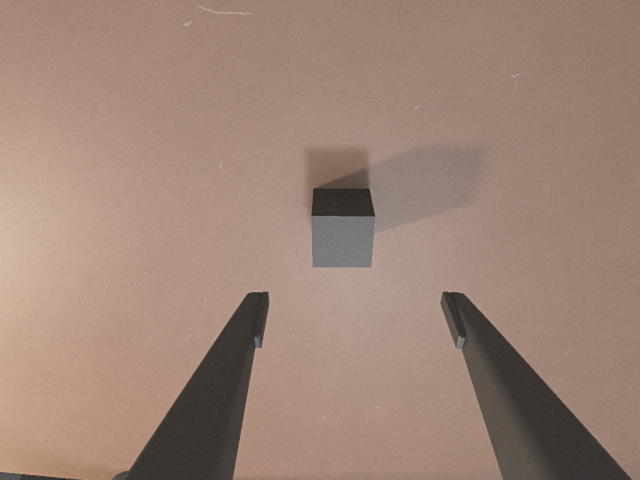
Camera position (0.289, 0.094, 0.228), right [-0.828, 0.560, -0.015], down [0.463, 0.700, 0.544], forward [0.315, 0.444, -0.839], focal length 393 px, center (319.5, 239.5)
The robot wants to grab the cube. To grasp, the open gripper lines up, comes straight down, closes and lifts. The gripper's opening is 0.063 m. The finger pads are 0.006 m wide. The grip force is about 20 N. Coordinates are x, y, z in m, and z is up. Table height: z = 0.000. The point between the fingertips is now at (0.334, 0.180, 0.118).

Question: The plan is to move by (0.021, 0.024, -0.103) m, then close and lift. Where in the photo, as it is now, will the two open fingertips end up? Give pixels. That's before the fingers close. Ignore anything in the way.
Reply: (286, 227) and (386, 226)

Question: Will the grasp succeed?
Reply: Yes.

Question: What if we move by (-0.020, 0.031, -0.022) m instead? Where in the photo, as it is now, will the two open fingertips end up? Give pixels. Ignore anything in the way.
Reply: (355, 288) and (501, 288)

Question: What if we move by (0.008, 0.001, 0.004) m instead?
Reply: (253, 314) and (425, 314)

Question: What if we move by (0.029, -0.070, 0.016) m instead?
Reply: (23, 220) and (249, 220)

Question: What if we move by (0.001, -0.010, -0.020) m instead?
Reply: (258, 247) and (415, 247)

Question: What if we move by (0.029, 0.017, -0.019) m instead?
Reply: (246, 319) and (385, 320)

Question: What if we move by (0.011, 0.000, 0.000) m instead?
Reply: (245, 309) and (412, 309)

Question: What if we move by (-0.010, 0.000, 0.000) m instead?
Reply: (290, 285) and (466, 285)
